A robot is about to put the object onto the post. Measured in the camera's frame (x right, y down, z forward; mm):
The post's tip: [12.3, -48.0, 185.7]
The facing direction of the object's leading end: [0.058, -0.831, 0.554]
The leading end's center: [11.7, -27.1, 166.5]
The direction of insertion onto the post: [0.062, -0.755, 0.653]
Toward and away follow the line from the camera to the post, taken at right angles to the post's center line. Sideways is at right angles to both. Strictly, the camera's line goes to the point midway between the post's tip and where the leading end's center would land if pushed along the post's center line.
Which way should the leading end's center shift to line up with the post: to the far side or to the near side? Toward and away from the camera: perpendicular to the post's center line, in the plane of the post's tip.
Far side
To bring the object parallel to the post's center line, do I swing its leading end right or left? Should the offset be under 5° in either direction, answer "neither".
neither
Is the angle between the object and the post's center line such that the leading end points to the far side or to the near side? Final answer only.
Near side
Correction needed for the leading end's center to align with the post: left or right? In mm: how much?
1.1 mm left
